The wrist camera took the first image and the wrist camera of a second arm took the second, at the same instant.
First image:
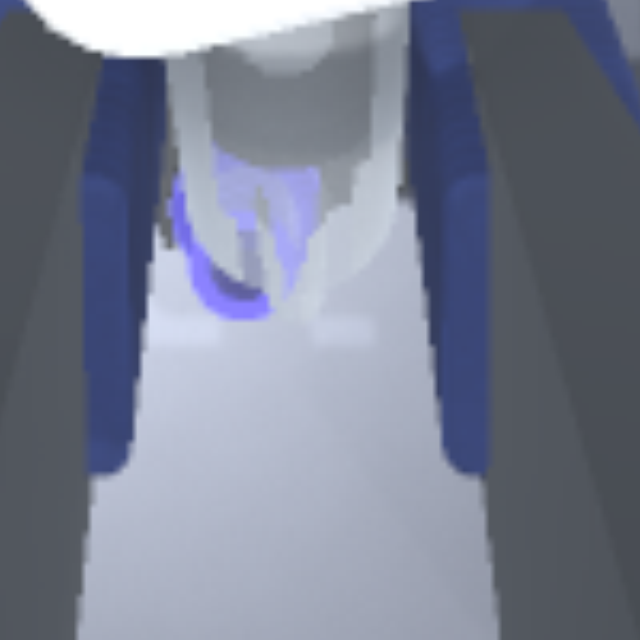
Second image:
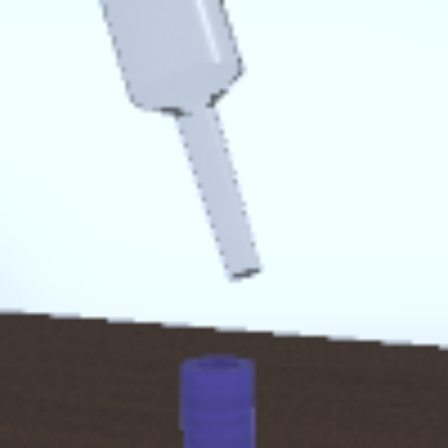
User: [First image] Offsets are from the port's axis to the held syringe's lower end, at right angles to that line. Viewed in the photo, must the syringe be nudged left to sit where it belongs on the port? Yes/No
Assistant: Yes
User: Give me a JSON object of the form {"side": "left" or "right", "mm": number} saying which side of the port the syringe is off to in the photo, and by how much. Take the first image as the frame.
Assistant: {"side": "right", "mm": 4}
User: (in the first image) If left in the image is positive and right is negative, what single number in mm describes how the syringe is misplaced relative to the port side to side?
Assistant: -4 mm
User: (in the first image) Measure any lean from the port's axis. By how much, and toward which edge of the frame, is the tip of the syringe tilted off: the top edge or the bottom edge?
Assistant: 28° toward the bottom edge
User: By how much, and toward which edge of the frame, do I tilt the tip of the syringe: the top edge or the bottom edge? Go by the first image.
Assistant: 28° toward the top edge
